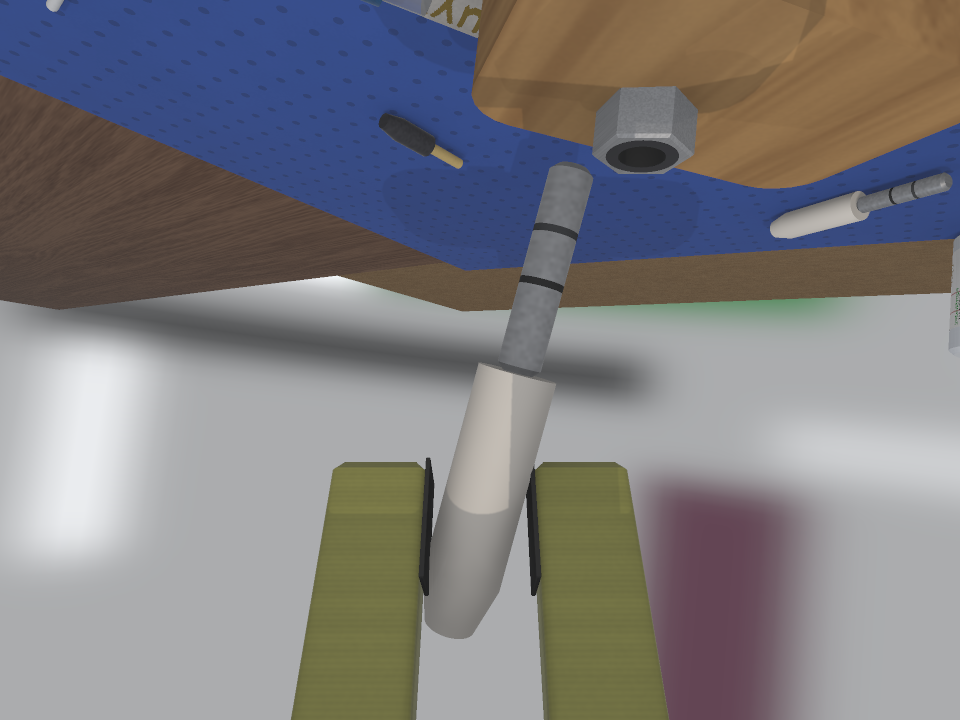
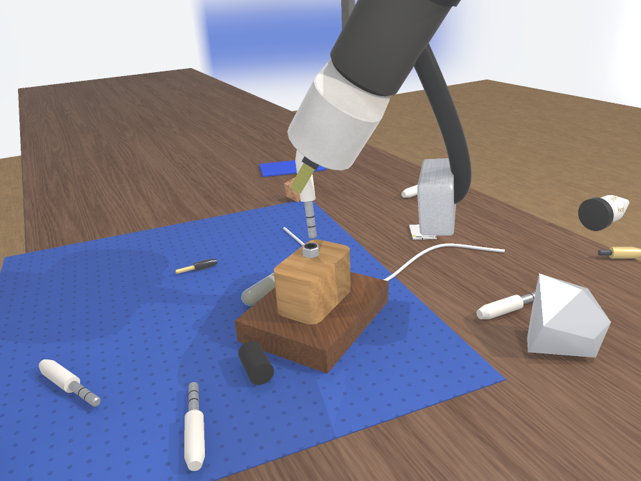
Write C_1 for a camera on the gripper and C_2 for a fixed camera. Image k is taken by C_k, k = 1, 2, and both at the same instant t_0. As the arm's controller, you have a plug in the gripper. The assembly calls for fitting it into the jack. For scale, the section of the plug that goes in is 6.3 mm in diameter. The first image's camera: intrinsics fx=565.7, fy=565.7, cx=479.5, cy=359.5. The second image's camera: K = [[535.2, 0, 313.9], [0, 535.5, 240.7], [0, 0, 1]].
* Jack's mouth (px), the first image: (641, 157)
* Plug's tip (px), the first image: (572, 167)
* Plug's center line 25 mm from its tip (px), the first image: (526, 339)
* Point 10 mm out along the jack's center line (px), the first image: (635, 226)
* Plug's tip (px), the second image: (312, 237)
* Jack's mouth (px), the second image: (310, 246)
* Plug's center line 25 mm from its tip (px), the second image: (308, 206)
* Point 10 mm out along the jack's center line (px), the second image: (309, 234)
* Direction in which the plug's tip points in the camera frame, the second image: [0.12, 0.95, 0.28]
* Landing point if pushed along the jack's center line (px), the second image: (313, 240)
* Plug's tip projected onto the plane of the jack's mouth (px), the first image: (574, 151)
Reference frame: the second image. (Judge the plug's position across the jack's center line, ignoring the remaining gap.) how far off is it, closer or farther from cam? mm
farther, 9.1 mm
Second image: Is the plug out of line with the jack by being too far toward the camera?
No
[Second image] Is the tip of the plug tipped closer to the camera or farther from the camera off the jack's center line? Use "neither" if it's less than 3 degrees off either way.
Closer
